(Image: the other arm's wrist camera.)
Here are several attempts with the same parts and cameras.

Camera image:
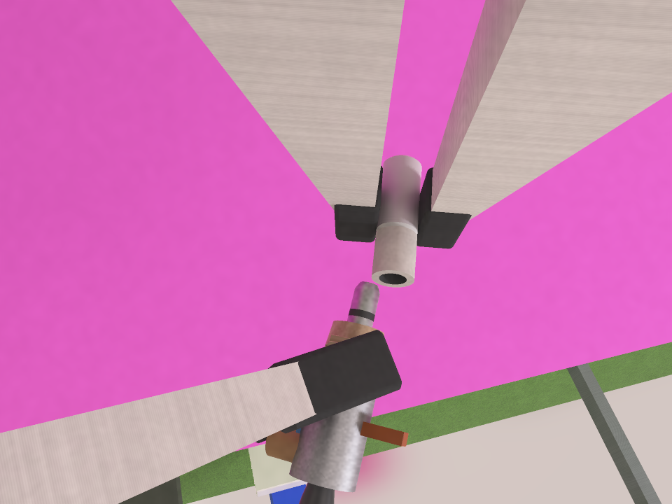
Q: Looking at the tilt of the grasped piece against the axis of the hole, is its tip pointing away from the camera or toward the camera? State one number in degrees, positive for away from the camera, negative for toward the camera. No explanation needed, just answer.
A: -9
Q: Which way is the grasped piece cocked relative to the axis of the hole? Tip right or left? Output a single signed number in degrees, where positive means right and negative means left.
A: 7
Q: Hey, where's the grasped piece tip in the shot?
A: (369, 284)
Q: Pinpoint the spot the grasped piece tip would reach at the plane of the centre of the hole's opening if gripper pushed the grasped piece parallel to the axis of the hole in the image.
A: (370, 269)
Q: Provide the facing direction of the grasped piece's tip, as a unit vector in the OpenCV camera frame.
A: [0.24, -0.93, 0.27]
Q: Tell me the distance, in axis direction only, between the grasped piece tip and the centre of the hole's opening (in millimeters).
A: 3 mm

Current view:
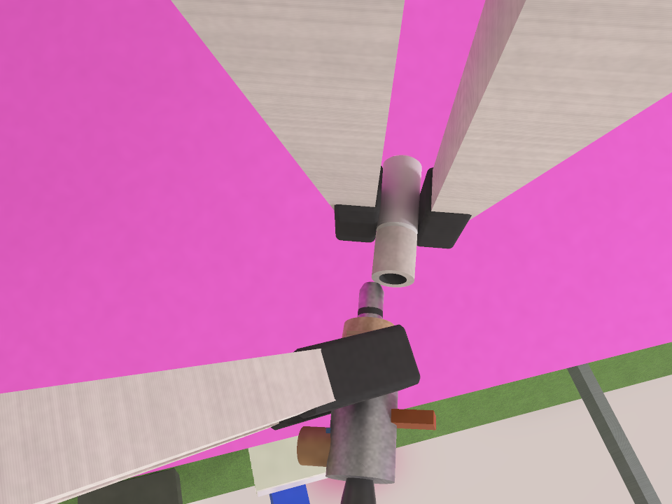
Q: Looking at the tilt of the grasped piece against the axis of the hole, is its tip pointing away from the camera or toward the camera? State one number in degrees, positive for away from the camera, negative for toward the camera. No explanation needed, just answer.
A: 2
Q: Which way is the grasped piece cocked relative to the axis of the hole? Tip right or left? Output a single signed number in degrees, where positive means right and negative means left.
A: -2
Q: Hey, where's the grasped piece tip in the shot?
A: (372, 285)
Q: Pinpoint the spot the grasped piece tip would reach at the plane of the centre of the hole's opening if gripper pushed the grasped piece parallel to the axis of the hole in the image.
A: (372, 279)
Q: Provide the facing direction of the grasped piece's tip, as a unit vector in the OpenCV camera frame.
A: [0.09, -0.89, 0.45]
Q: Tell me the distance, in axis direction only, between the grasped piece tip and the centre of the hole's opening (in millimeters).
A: 1 mm

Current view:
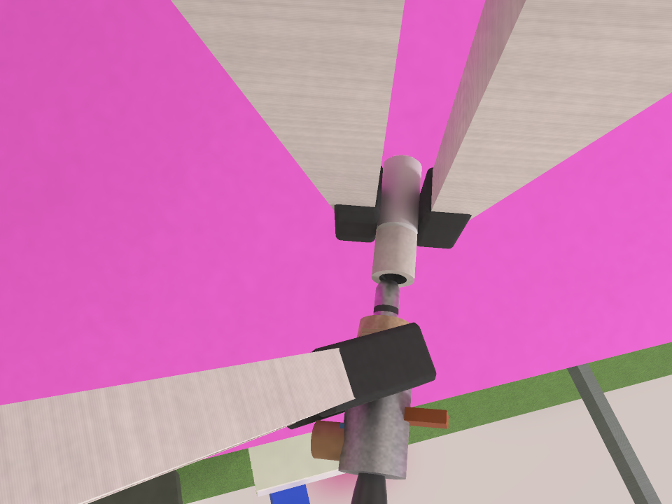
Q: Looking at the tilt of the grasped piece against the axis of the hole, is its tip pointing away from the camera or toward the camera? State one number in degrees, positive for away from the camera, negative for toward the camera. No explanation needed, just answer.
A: 0
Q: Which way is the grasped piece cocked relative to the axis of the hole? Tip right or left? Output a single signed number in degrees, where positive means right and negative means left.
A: 0
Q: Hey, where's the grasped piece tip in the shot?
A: (388, 283)
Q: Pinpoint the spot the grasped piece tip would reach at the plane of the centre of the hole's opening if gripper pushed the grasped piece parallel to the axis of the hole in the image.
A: (388, 282)
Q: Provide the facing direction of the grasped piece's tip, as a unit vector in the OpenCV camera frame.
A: [0.12, -0.90, 0.43]
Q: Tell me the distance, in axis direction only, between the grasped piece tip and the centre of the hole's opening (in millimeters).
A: 0 mm

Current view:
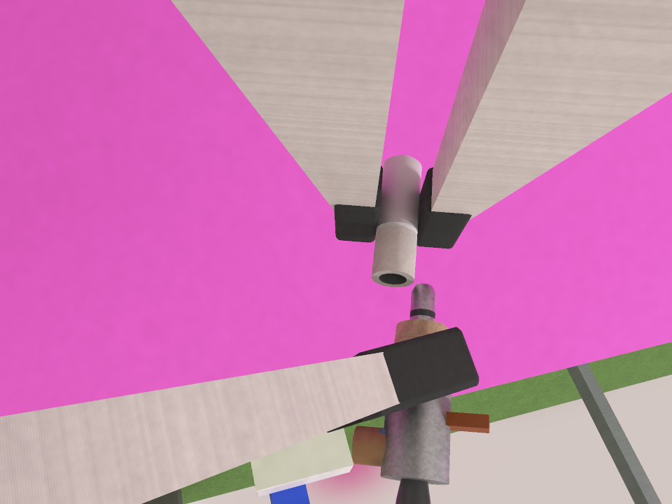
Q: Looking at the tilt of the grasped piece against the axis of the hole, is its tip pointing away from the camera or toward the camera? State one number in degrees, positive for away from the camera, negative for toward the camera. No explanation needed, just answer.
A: 0
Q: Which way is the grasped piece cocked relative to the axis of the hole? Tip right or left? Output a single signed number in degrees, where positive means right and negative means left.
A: 0
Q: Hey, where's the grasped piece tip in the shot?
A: (423, 286)
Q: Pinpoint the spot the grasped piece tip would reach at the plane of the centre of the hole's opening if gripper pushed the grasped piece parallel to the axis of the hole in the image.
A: (423, 286)
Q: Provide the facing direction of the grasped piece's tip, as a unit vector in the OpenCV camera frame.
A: [0.11, -0.90, 0.42]
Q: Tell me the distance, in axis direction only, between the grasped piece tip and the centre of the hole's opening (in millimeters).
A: 0 mm

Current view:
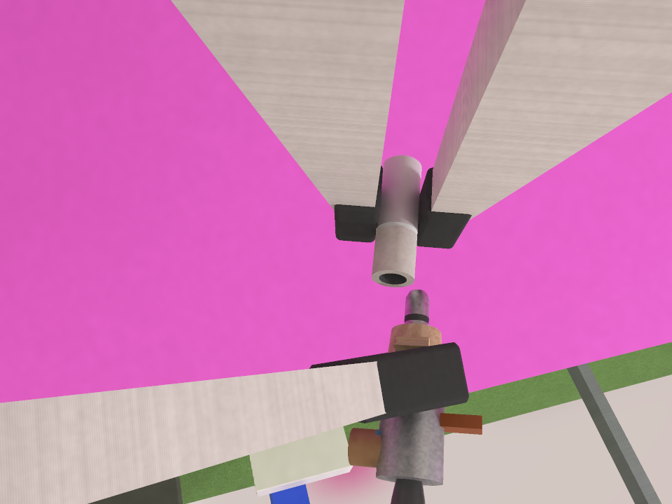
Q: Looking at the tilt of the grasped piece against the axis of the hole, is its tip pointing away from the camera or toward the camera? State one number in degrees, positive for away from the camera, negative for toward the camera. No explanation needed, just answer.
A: 2
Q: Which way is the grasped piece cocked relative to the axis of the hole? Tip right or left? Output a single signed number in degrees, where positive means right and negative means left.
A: -1
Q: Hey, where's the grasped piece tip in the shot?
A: (417, 292)
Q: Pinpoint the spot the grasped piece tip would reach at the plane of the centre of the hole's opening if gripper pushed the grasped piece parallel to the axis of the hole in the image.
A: (417, 291)
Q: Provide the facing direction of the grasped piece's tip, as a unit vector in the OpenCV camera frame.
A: [0.11, -0.88, 0.46]
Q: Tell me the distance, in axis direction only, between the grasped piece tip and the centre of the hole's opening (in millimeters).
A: 0 mm

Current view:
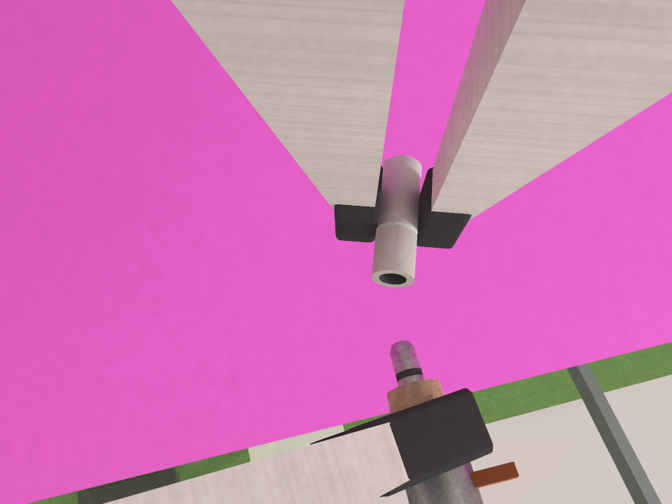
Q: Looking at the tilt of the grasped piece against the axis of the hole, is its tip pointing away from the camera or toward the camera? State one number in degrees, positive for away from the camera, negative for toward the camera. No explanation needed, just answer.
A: 1
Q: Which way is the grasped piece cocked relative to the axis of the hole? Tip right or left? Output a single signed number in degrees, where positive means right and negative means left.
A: -19
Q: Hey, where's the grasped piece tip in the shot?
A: (400, 344)
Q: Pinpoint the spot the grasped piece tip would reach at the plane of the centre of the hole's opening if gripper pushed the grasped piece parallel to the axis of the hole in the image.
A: (405, 280)
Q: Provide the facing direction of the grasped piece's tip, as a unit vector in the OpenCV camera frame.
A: [-0.21, -0.86, 0.46]
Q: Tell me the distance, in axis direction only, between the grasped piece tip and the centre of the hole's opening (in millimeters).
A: 11 mm
